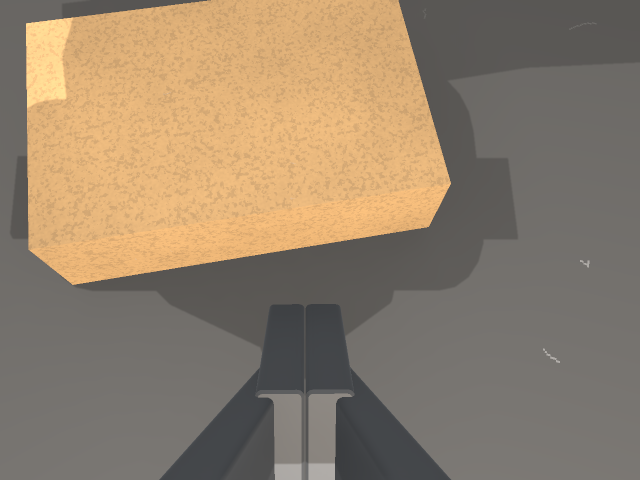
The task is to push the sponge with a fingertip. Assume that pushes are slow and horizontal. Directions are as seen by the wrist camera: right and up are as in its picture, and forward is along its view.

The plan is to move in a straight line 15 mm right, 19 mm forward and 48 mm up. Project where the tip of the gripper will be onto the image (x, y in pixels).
[363, 158]

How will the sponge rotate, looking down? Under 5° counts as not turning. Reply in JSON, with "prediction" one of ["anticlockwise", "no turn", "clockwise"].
{"prediction": "anticlockwise"}
